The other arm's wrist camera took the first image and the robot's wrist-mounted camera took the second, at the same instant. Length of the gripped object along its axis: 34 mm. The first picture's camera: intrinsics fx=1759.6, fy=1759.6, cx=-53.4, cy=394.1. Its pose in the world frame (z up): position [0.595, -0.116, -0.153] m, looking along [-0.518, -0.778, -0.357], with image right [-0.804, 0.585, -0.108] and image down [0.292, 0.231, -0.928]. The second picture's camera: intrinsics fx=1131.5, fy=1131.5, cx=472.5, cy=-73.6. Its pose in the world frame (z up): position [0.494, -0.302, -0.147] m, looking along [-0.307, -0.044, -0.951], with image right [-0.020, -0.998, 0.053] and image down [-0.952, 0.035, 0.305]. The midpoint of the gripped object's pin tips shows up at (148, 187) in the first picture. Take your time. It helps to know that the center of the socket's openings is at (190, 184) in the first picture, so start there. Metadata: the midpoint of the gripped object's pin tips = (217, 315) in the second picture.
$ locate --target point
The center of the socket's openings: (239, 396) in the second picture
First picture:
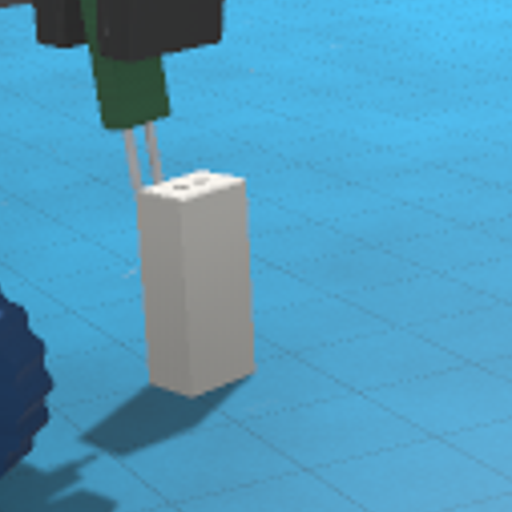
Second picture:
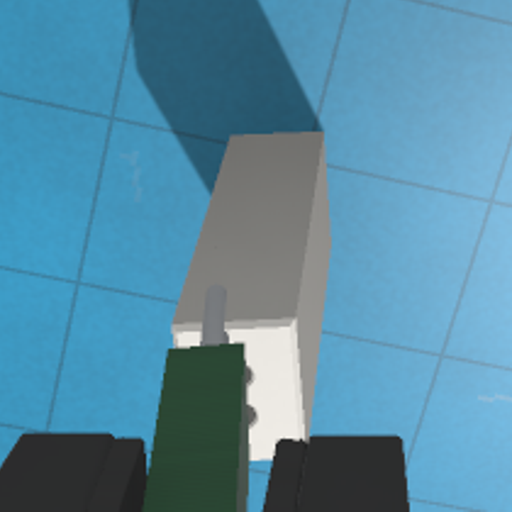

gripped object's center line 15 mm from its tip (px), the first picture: (129, 74)
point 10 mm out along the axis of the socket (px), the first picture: (186, 111)
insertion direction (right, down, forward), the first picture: [0.11, 0.93, 0.36]
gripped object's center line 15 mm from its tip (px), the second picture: (202, 476)
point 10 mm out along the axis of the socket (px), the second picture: (217, 507)
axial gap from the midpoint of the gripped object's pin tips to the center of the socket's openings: 1.6 mm
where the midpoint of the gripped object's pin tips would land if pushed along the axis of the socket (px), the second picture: (221, 301)
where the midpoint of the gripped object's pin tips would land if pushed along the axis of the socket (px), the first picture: (149, 198)

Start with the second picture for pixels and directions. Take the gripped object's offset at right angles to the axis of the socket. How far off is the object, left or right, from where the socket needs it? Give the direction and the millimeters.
2.8 mm left

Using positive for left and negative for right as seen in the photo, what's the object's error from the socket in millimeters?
+2.8 mm

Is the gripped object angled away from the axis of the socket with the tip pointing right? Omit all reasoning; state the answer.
no

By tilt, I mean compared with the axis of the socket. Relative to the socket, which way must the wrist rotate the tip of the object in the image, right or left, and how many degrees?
Right, 5 degrees

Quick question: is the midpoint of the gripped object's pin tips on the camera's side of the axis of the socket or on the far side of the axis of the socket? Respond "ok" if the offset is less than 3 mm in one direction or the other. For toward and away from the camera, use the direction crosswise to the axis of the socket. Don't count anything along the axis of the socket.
camera's side

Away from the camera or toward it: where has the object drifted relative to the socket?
Toward it

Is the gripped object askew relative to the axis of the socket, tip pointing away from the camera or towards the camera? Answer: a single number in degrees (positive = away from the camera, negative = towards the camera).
4
